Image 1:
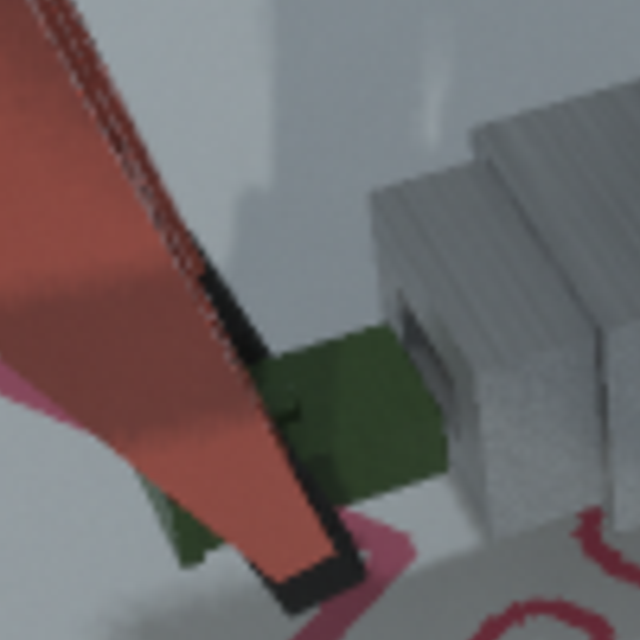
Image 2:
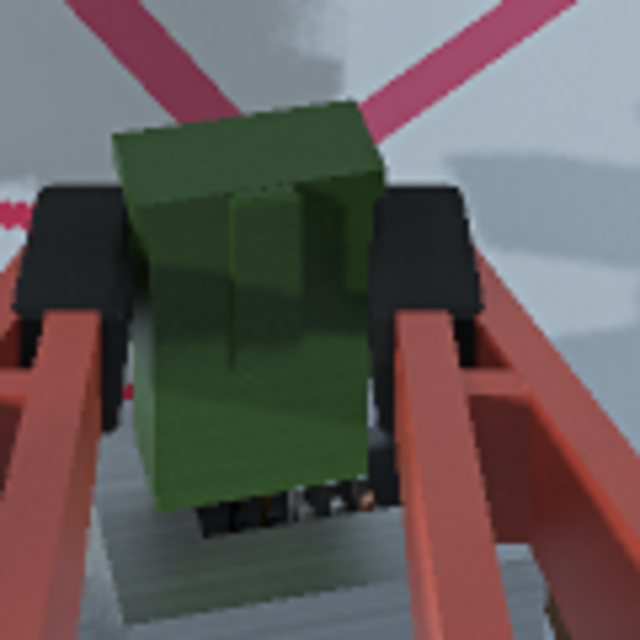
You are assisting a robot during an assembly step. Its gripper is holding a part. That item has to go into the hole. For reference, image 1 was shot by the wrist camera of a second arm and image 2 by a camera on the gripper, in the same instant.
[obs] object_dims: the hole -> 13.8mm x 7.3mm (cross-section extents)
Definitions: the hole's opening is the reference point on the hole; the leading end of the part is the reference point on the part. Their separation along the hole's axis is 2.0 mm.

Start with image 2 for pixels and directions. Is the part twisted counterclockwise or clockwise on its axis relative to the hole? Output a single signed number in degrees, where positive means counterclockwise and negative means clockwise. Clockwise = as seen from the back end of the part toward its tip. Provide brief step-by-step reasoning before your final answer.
Across its tip, its midline runs from (145, 479) to (353, 444)
Matched to the hole, that would run from (145, 478) to (353, 444)
So it's rolled about 1° counterclockwise
=> +1
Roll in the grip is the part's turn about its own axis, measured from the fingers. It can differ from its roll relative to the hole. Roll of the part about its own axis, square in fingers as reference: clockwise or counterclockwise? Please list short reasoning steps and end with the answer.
Across its tip, its midline runs from (145, 479) to (353, 444)
Square in the fingers, that would run from (143, 461) to (357, 461)
So it's rolled about 14° counterclockwise
=> Counterclockwise
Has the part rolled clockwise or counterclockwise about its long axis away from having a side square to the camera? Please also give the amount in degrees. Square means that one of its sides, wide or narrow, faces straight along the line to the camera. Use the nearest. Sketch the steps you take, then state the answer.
Across its tip, its midline runs from (145, 479) to (353, 444)
Square to the camera, that would run from (143, 462) to (357, 460)
So it's rolled about 13° counterclockwise
=> Counterclockwise, 13 degrees
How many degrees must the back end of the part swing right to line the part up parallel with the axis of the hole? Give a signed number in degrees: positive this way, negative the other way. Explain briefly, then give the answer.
Tip at (250, 461)
20 mm back along its center line: (248, 195)
If it were straight, that would be at (249, 193)
The difference has a component of 0.6 px left
At about 17.34 px/mm, that's 0.6 / 17.34 = 0.0 mm
Its back end leans asin(0.0 / 20) = 0° that way
=> 0
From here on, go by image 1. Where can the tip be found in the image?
(420, 395)
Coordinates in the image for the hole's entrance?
(429, 364)
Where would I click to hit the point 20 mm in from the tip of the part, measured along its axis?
(186, 470)
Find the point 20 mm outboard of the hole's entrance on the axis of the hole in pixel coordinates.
(198, 438)
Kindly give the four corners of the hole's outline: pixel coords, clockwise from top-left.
(396, 284), (454, 383), (461, 446), (404, 347)
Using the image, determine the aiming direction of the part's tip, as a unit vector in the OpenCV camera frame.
[0.88, -0.28, 0.38]
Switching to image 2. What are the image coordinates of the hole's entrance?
(301, 478)
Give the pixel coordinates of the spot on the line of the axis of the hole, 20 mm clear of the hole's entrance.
(303, 213)
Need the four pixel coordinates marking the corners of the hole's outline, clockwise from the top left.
(179, 456), (393, 422), (425, 501), (203, 538)
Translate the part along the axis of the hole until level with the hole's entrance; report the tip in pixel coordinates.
(250, 486)
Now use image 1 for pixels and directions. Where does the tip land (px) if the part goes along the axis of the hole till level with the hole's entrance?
(442, 388)
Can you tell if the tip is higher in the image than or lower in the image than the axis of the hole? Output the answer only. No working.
Lower
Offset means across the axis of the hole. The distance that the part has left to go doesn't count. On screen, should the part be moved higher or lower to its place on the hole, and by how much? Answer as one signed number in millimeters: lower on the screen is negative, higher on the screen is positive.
+2.2 mm
